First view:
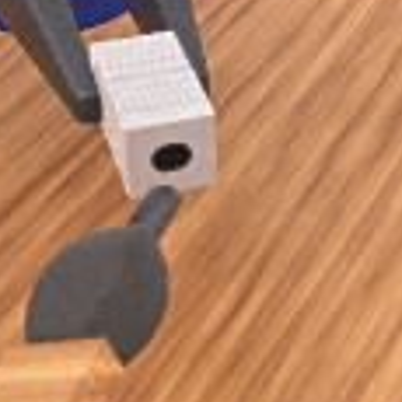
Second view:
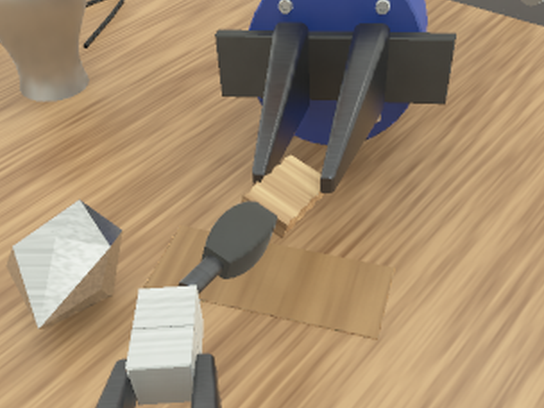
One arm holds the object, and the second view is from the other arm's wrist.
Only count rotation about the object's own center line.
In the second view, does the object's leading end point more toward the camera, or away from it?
toward
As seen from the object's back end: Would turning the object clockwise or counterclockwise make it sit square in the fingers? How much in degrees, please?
clockwise, 20.7°
